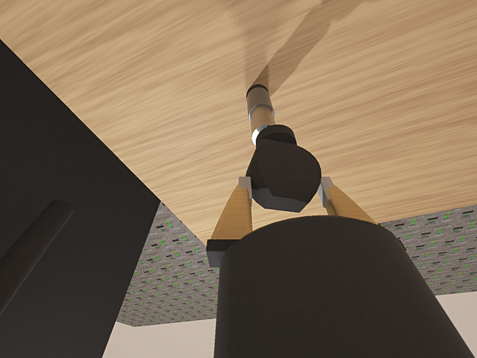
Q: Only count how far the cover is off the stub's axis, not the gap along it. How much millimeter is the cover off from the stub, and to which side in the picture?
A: 7 mm to the right
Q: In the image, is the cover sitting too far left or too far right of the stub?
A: Right
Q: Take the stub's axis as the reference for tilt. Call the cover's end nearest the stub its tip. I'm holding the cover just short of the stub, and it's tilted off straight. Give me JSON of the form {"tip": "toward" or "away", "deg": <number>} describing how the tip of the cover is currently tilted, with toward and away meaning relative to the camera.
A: {"tip": "toward", "deg": 8}
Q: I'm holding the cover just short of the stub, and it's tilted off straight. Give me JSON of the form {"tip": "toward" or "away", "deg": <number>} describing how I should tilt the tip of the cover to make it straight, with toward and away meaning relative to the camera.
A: {"tip": "away", "deg": 8}
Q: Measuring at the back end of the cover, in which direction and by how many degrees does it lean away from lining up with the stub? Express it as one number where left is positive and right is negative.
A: +2°
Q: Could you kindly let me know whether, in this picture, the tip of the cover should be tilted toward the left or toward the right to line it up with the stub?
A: The tip should be tilted toward the left.
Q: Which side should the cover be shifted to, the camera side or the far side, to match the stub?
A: The far side, 5 mm.
